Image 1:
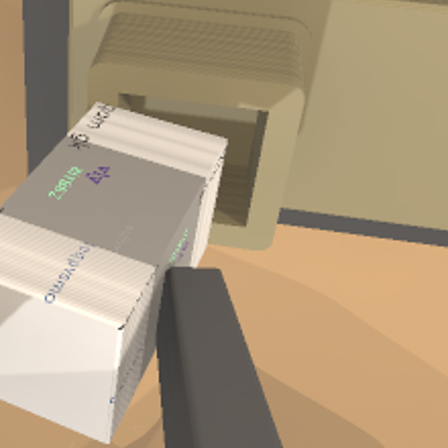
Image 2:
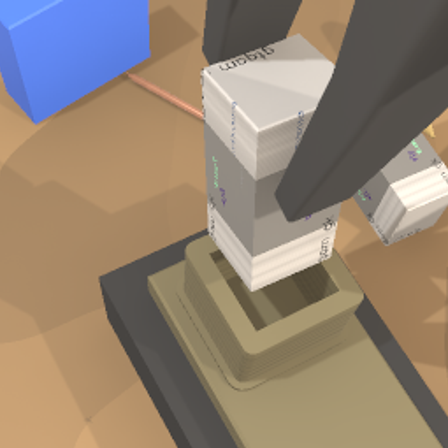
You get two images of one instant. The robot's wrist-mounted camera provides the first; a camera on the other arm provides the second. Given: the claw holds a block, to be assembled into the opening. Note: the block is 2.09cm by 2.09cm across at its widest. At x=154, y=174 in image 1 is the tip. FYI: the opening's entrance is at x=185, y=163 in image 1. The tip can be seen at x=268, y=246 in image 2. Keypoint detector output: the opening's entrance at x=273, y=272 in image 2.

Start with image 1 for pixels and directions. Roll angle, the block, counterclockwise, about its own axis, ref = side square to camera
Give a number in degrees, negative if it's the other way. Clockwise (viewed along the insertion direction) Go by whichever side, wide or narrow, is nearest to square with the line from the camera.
21
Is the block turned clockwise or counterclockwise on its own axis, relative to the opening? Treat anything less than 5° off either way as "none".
none
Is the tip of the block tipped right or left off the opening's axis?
Right
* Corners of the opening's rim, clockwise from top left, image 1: x=118, y=92, x=269, y=111, x=246, y=227, x=112, y=208
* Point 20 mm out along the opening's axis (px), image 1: x=173, y=243
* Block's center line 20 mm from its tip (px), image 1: x=103, y=250
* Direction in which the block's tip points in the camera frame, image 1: [0.38, -0.51, 0.77]
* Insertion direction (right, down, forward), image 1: [0.16, -0.57, 0.81]
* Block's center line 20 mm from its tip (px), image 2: x=273, y=175
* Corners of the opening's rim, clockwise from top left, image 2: x=209, y=253, x=290, y=216, x=339, y=290, x=256, y=331
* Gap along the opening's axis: 4.5 mm
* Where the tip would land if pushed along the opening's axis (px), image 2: x=265, y=257
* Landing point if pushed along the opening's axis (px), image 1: x=157, y=158
